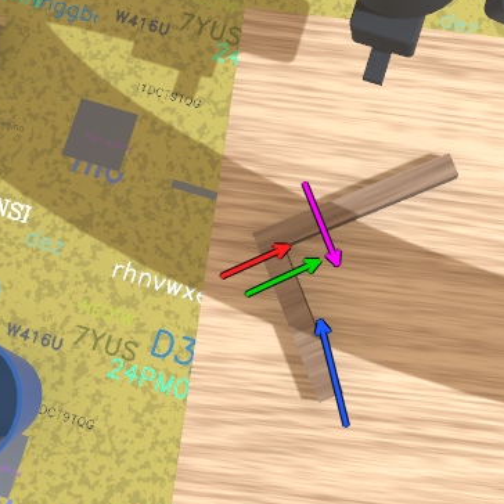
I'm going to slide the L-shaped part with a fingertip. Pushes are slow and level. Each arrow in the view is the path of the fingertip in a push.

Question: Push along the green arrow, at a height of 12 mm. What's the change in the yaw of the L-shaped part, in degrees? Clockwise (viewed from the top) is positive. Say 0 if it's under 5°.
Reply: 0
